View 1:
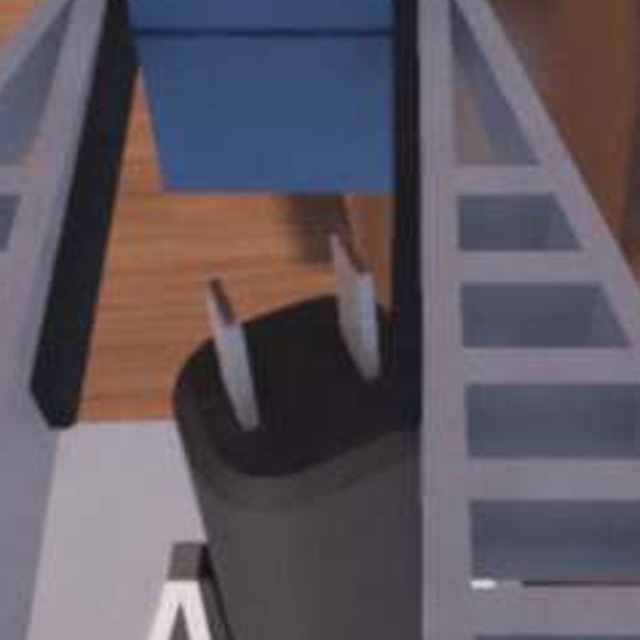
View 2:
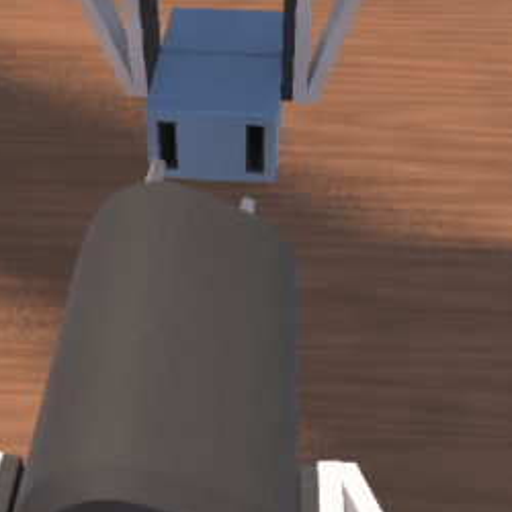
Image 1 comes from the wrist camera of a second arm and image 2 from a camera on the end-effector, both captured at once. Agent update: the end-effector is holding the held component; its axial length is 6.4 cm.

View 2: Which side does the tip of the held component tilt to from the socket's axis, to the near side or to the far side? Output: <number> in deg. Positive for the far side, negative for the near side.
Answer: 2
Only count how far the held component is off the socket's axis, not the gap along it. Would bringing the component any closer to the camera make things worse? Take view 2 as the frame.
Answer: Yes
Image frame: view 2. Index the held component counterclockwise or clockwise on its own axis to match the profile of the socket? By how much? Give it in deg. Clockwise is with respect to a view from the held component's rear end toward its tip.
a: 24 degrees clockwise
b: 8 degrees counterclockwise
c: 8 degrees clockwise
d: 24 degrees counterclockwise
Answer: d
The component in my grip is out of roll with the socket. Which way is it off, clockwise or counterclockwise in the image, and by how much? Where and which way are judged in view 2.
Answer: Clockwise, by 24°.
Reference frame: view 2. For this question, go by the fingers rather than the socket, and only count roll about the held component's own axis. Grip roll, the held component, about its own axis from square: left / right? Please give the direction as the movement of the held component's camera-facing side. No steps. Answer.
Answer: Right
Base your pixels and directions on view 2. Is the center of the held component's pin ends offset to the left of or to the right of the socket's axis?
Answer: Left
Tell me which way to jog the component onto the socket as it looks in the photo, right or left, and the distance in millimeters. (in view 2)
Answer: Right, 1 millimeter
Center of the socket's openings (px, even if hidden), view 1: (283, 147)
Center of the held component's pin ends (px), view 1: (287, 277)
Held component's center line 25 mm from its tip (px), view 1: (309, 432)
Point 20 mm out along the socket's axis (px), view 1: (296, 292)
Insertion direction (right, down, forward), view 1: [0.00, -0.75, -0.67]
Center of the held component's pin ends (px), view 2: (196, 197)
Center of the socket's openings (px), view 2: (211, 148)
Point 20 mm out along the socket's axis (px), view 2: (197, 228)
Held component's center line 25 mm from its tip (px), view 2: (182, 312)
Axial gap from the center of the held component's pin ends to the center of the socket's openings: 15 mm
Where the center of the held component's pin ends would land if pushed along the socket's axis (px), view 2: (207, 136)
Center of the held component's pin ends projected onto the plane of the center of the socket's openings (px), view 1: (276, 162)
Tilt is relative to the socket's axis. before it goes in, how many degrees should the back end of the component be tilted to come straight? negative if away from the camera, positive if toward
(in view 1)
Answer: -2°
